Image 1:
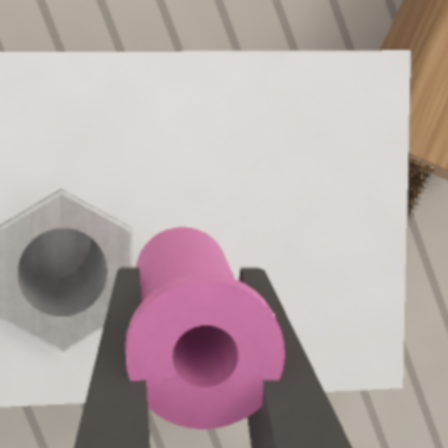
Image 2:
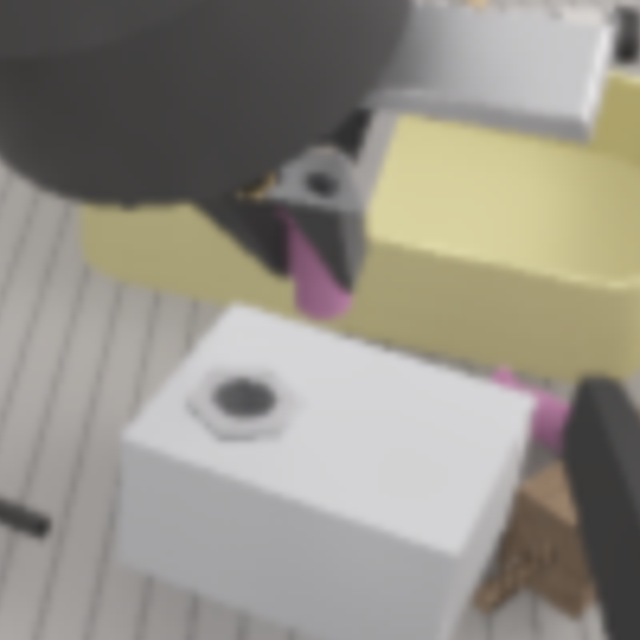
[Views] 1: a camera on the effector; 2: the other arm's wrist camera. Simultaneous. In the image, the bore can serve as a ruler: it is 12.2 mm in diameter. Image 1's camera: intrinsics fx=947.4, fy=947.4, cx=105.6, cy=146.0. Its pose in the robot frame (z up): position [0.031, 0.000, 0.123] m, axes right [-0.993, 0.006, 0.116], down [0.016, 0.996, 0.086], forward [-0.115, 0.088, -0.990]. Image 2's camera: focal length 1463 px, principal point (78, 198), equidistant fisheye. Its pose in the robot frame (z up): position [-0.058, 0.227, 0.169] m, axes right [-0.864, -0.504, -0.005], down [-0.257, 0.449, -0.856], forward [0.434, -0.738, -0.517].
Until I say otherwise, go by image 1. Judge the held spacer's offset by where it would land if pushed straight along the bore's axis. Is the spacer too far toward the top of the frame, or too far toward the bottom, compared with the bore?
Too far toward the top

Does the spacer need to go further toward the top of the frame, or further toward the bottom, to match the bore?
Further toward the bottom

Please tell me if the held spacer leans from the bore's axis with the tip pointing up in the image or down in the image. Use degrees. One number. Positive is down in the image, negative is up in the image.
-6

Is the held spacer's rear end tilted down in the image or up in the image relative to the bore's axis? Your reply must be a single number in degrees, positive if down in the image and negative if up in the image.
6

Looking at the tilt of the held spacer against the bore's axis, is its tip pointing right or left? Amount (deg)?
right, 6°
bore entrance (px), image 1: (62, 272)
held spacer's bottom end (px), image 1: (181, 271)
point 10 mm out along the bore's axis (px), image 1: (68, 290)
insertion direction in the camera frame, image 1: [-0.12, -0.09, 0.99]
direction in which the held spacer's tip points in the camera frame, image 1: [-0.01, -0.20, 0.98]
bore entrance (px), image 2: (244, 398)
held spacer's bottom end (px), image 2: (323, 301)
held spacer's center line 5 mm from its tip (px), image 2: (321, 279)
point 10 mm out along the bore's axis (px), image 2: (247, 356)
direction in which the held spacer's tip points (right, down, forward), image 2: [0.15, 0.82, 0.55]
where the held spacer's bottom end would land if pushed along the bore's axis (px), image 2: (312, 402)
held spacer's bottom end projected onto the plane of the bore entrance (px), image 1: (148, 234)
